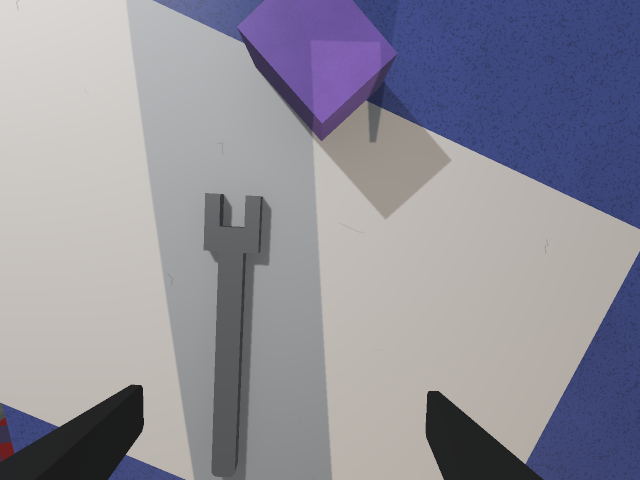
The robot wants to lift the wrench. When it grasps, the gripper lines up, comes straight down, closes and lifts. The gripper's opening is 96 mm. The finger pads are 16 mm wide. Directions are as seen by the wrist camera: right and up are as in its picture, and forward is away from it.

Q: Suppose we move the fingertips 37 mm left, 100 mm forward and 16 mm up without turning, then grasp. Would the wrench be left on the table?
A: No.
